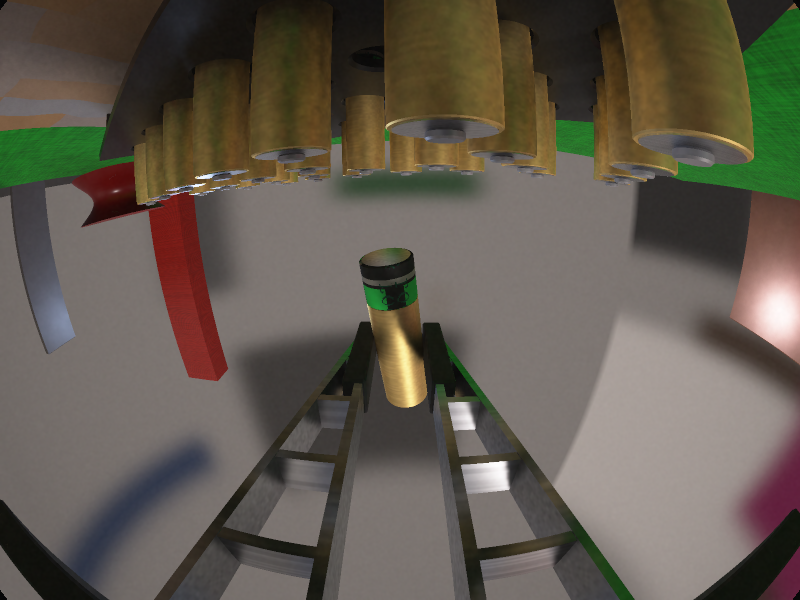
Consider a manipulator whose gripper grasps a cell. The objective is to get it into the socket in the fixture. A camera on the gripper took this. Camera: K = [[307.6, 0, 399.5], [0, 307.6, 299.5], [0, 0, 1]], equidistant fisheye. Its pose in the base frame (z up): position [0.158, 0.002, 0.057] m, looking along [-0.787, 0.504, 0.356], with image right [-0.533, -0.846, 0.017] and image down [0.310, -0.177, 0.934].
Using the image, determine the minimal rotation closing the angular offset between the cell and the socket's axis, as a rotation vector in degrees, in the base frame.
[-1, 10, 0]
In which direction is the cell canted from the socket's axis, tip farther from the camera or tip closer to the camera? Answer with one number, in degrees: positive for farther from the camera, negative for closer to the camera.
-8
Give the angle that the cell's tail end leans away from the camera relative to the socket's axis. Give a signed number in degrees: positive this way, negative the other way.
8
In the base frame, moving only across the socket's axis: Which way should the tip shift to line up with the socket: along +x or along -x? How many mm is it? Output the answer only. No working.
0.2 mm +x
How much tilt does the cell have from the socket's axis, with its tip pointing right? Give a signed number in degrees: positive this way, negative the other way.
-6
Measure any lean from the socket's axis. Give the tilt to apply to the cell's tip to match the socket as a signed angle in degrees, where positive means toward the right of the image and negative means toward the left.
+6°
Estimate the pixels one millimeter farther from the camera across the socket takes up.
1.5
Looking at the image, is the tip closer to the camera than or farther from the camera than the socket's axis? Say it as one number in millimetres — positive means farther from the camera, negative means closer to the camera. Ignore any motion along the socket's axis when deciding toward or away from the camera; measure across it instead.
0.6
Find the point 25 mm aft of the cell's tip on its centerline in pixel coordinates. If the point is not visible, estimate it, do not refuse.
(397, 334)
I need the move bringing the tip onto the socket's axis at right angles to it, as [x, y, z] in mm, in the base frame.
[0.2, -0.7, 0.0]
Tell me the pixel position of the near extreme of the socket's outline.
(383, 47)
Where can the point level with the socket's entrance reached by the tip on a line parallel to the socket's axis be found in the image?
(381, 61)
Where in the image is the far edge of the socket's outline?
(383, 70)
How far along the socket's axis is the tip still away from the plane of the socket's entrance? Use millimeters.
51.8 mm
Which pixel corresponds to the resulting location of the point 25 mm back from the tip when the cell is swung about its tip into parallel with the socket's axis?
(388, 341)
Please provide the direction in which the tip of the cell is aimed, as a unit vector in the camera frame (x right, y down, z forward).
[-0.12, -0.87, -0.48]
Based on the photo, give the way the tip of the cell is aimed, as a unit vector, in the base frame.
[0.17, 0.01, -0.99]
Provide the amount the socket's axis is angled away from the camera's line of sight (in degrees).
66
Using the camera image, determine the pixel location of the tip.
(385, 256)
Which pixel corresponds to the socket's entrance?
(383, 60)
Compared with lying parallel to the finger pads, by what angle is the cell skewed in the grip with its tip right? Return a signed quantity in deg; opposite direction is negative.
-8
